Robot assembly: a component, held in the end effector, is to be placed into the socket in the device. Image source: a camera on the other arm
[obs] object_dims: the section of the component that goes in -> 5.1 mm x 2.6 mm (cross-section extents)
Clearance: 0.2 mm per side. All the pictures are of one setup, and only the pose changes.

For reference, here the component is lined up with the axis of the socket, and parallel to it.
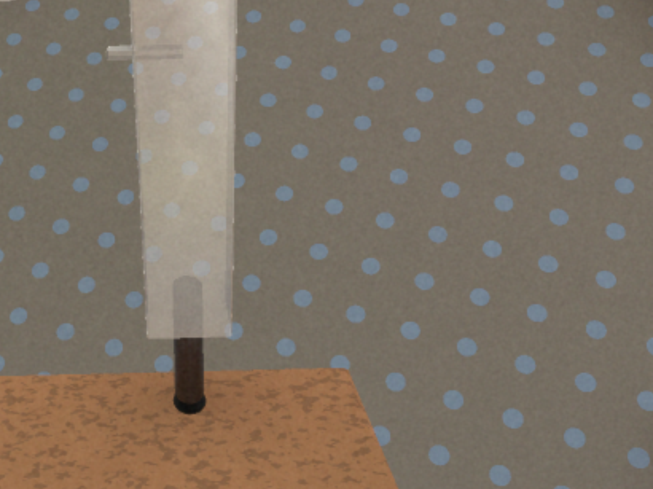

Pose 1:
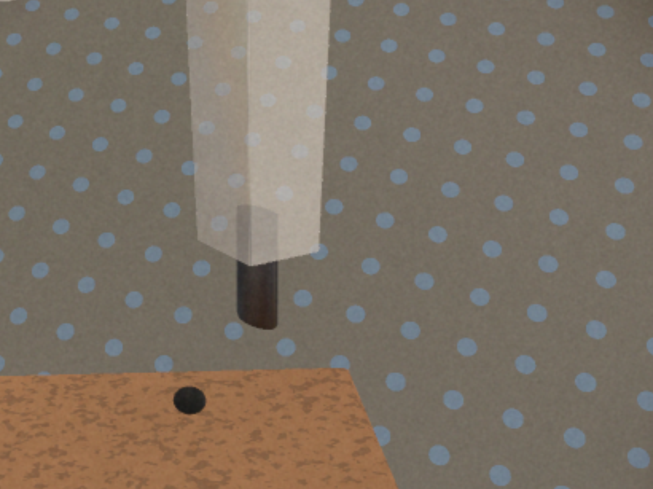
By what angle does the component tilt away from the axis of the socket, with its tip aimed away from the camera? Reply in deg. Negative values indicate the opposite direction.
0

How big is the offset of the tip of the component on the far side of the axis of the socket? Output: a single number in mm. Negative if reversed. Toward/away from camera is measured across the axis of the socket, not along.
1
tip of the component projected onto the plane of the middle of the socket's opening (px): (257, 395)
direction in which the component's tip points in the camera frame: [0.02, 0.97, 0.23]

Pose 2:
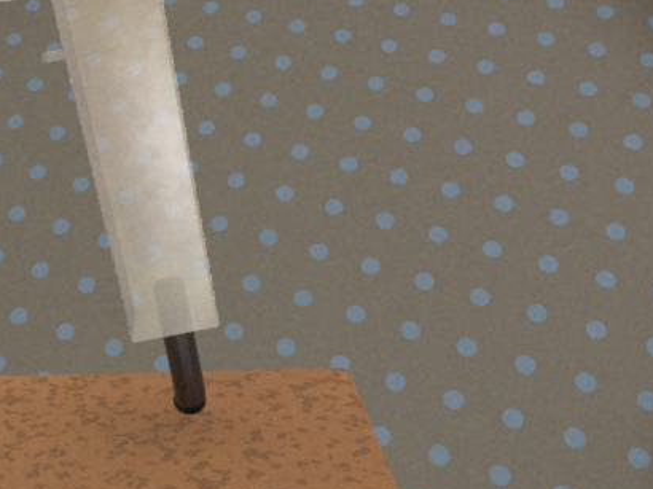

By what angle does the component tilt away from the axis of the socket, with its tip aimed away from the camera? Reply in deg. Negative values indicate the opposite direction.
-5

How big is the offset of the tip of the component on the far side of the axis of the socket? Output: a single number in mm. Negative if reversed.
-4
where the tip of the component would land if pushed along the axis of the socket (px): (191, 423)
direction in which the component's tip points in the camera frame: [0.19, 0.97, 0.14]

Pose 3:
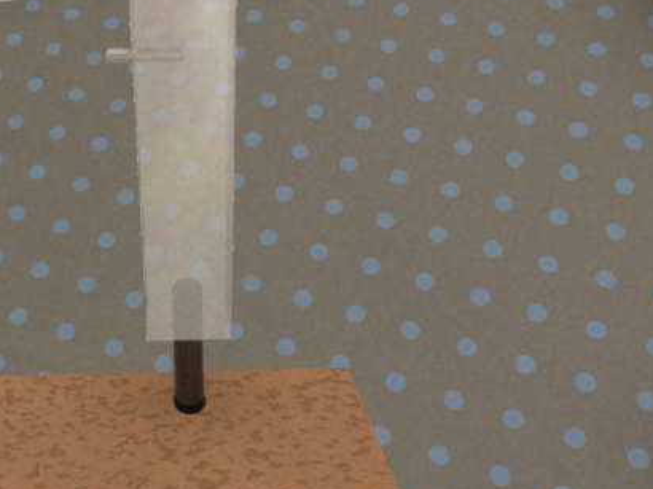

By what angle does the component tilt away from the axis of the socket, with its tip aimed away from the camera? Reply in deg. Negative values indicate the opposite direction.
0

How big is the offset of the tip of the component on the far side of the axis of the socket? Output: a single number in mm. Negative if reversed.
0
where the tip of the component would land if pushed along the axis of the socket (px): (189, 399)
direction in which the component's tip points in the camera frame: [0.02, 0.97, 0.23]

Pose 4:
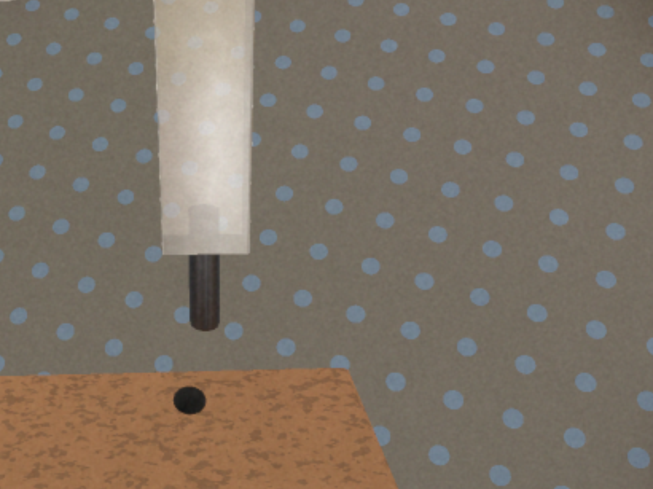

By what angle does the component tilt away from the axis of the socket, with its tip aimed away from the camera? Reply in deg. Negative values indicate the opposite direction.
-7

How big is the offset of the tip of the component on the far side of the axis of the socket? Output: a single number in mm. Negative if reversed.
-2
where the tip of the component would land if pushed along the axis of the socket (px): (205, 408)
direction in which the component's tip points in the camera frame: [0.01, 0.99, 0.12]

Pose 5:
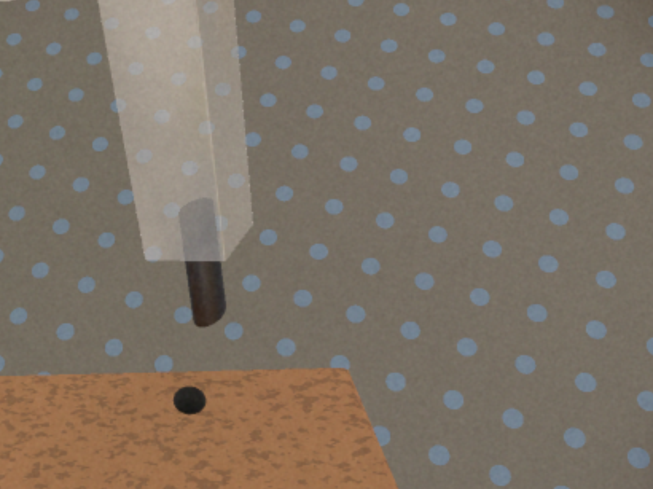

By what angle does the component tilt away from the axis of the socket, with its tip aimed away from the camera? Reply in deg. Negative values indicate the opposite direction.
3

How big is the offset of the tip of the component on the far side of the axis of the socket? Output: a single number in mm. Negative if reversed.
0
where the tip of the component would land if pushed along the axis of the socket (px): (211, 399)
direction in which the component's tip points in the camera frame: [0.13, 0.95, 0.28]

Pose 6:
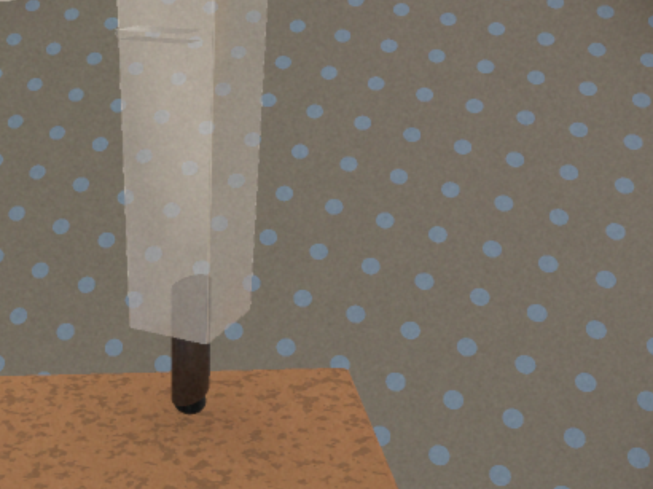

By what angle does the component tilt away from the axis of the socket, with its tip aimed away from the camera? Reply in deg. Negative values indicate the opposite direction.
0

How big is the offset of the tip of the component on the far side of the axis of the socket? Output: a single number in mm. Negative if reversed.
-4
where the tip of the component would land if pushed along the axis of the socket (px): (190, 420)
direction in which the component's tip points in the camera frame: [0.00, 0.97, 0.24]

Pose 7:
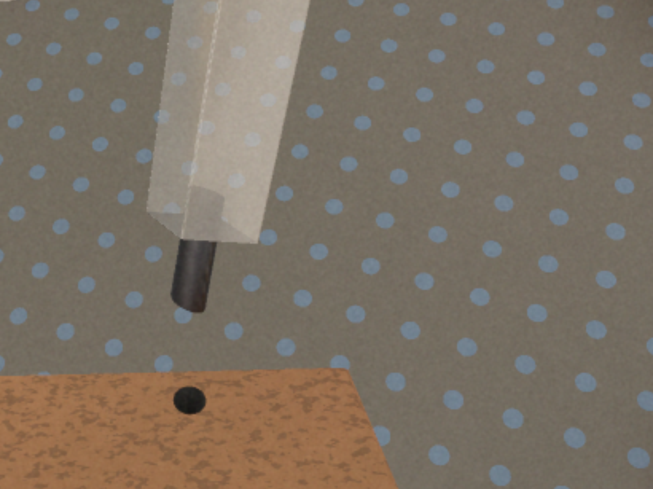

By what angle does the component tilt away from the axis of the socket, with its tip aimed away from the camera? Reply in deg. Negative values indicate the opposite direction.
-3

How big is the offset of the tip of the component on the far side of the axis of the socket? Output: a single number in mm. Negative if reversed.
0
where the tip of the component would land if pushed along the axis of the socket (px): (189, 399)
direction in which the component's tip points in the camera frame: [-0.16, 0.97, 0.18]
